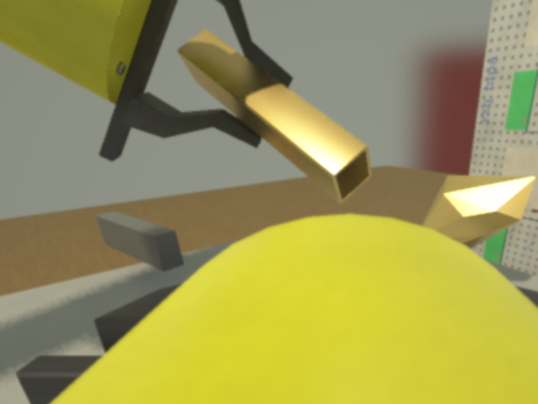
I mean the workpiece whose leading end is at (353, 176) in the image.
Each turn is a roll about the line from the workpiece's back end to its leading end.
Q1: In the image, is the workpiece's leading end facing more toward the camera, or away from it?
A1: Toward

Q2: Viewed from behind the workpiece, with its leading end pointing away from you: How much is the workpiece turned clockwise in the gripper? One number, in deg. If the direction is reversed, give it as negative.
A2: -30
